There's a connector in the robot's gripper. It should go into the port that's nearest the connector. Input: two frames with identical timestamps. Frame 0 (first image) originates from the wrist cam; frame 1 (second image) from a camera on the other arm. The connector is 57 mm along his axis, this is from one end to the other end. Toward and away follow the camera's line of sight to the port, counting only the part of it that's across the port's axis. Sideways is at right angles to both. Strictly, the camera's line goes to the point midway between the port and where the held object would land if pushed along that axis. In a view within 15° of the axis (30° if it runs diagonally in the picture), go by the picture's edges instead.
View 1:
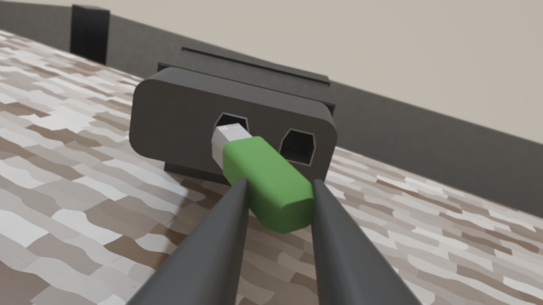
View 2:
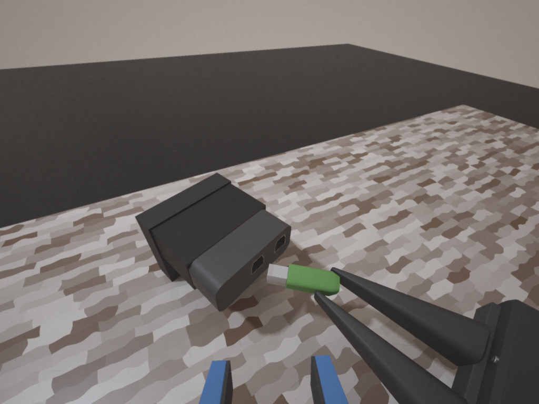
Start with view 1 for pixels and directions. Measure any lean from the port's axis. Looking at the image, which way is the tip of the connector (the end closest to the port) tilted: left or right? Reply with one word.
left
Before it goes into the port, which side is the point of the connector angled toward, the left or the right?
It's angled toward the left.
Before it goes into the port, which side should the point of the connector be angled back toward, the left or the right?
It should be angled back toward the right.
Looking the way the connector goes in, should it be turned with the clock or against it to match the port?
With it
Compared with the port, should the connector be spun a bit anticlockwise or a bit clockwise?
clockwise
